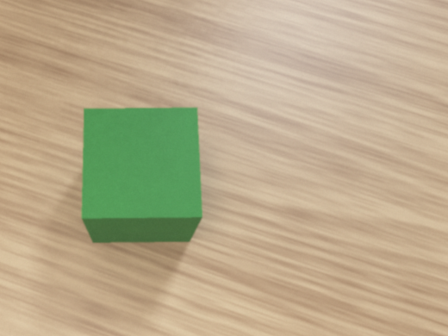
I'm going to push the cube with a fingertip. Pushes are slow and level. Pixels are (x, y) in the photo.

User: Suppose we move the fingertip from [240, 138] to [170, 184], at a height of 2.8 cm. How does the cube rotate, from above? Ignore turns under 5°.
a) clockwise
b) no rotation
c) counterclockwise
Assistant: a

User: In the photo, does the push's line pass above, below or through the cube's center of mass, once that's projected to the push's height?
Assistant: Below it

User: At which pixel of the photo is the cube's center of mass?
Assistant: [141, 180]

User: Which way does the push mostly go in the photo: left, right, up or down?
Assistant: left
